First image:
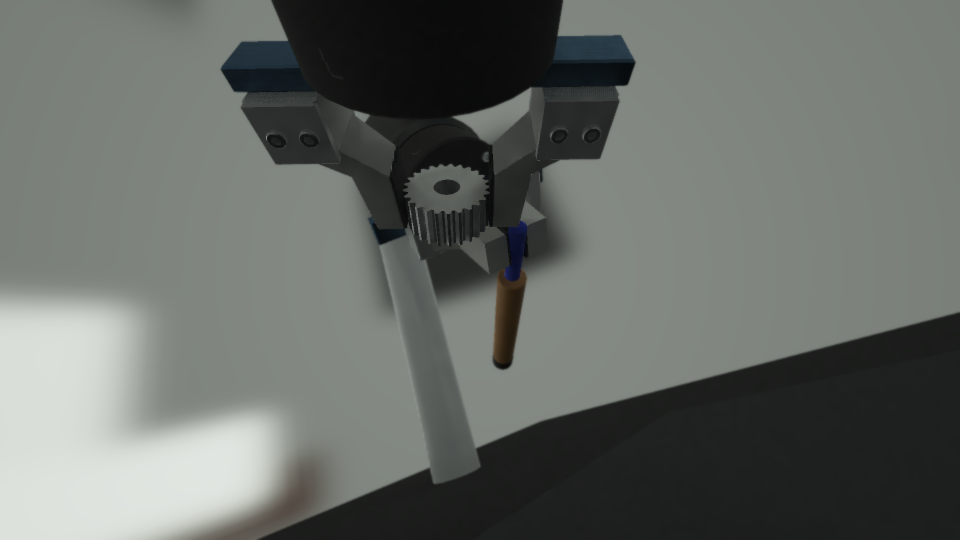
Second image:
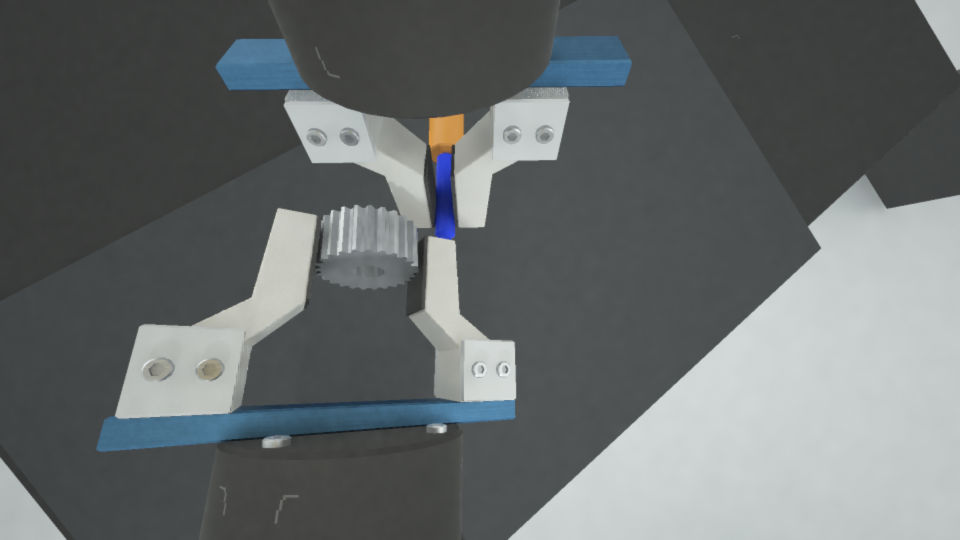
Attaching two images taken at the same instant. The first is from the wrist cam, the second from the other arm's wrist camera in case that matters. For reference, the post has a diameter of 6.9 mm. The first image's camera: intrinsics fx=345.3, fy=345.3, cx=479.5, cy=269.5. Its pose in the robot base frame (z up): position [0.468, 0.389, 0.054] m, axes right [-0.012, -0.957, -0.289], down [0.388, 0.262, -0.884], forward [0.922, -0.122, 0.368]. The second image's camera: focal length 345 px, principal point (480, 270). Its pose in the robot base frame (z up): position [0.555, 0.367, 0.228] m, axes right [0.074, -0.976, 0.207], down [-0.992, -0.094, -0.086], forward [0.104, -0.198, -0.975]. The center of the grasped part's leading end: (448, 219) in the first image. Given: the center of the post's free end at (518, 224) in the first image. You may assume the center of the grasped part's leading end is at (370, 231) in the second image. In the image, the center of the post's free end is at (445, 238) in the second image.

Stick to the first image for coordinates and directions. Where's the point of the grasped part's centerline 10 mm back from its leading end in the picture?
(447, 195)
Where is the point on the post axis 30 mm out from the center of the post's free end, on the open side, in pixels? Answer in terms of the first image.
(526, 153)
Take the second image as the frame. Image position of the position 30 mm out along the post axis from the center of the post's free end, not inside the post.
(443, 326)
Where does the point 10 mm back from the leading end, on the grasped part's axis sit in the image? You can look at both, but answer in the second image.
(369, 261)
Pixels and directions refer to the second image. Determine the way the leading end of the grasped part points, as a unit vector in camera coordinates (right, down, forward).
[-0.10, -0.91, 0.39]
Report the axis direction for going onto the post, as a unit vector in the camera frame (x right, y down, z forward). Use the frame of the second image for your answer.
[-0.02, -0.95, 0.31]
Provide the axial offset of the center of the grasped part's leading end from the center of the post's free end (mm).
3 mm
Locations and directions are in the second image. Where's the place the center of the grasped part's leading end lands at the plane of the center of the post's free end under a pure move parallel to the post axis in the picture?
(370, 224)
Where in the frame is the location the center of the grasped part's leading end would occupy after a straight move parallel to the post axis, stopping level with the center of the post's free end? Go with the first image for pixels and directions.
(449, 224)
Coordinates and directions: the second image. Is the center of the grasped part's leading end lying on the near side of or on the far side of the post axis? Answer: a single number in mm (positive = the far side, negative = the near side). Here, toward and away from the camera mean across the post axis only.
-8
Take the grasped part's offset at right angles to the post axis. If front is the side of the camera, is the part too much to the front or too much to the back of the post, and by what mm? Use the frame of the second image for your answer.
Too much to the front, 8 mm.
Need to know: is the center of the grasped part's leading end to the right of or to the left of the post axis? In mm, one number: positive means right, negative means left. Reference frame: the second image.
-24
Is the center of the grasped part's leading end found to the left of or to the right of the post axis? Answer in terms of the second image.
left
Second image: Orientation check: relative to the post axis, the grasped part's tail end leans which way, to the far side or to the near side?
near side
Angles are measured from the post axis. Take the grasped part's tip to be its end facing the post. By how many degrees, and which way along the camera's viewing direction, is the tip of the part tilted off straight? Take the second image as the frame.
6° away from the camera
